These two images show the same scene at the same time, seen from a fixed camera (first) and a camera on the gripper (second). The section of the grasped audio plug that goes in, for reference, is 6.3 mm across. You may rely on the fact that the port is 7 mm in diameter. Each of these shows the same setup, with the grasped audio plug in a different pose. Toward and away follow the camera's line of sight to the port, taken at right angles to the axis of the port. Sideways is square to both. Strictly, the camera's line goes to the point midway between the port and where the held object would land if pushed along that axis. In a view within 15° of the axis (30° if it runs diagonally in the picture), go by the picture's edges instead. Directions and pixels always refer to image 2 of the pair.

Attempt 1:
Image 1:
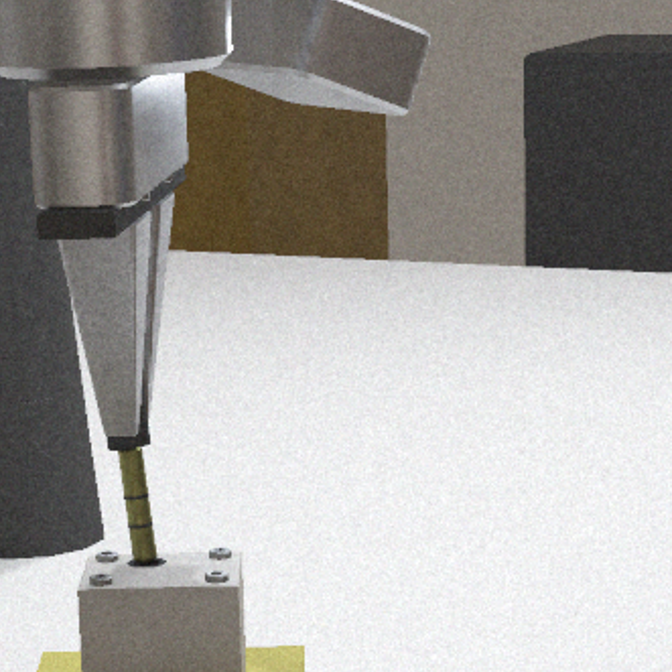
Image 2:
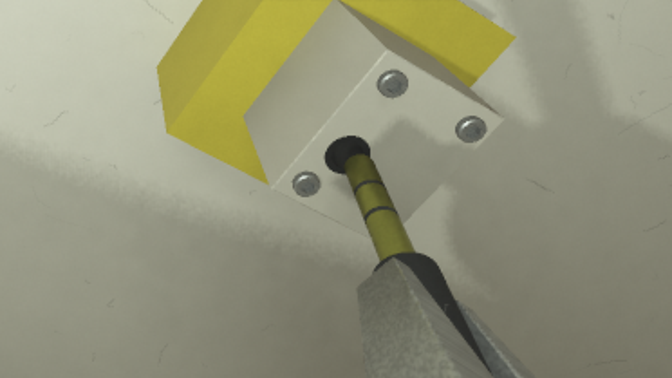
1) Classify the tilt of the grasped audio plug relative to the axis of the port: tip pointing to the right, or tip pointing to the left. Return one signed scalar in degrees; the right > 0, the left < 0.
6

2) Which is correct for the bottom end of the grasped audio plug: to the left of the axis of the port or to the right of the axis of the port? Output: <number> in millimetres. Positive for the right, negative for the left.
0.9
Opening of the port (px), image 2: (347, 155)
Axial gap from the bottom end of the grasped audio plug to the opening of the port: 1.3 mm

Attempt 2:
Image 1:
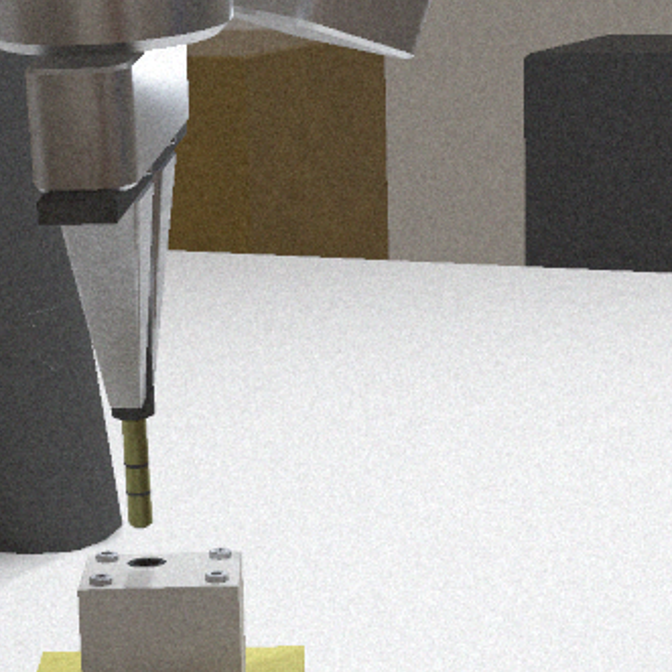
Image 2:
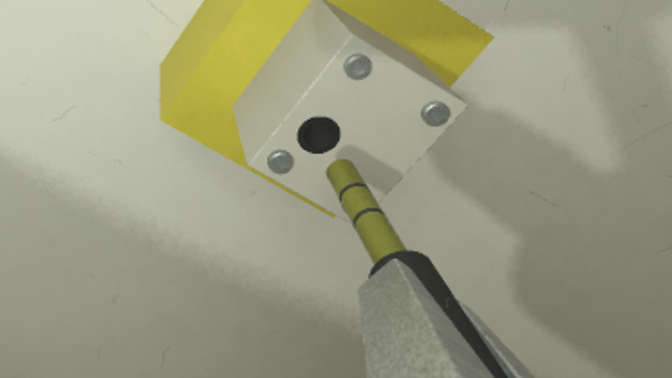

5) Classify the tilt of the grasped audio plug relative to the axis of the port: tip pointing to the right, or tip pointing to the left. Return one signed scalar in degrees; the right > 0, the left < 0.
-2

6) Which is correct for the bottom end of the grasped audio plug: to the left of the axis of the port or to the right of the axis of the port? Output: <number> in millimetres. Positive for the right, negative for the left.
0.7
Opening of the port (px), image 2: (318, 135)
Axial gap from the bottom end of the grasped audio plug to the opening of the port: 10.6 mm

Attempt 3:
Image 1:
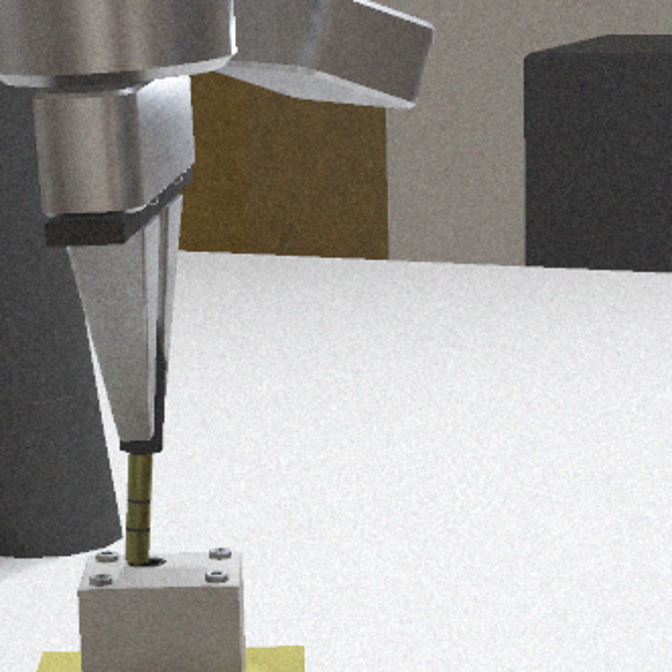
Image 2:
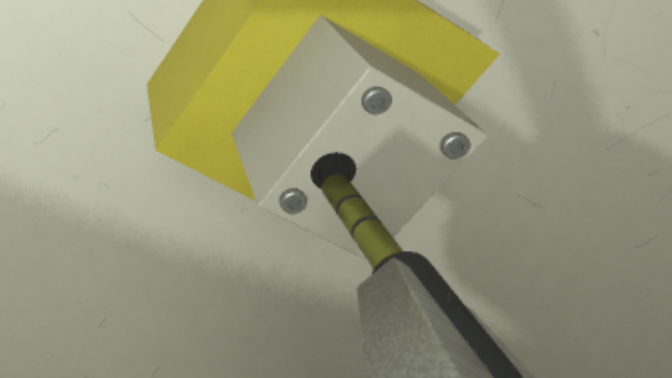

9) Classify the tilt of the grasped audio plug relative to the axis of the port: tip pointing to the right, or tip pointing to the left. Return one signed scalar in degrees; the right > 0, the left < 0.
-3
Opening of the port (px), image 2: (333, 171)
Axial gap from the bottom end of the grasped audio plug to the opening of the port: 0.3 mm

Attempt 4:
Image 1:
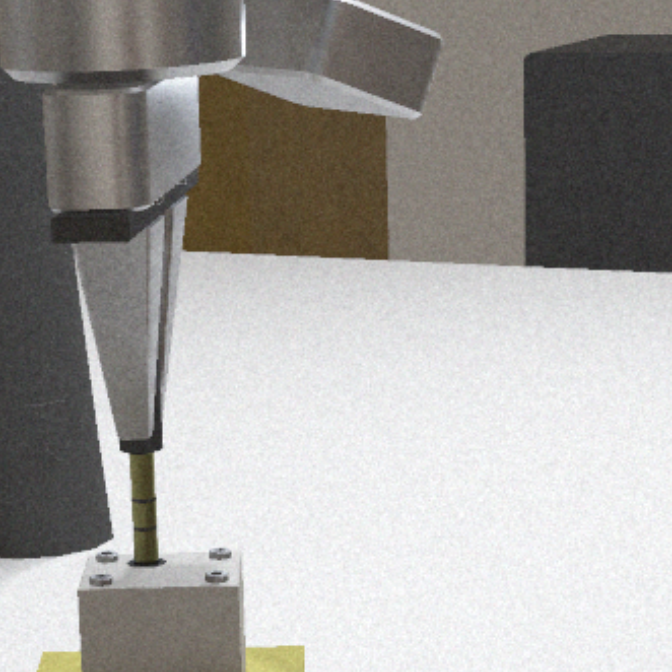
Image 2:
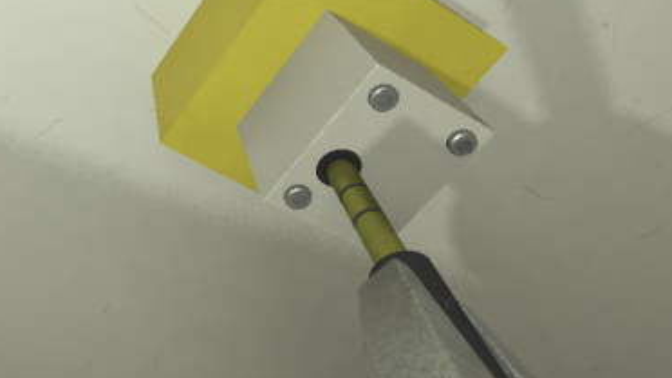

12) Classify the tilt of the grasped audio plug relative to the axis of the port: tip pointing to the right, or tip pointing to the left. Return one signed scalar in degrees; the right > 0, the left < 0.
0

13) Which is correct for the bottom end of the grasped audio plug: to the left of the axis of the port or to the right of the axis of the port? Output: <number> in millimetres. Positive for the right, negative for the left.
0.0
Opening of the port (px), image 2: (338, 168)
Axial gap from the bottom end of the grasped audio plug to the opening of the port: 0.1 mm
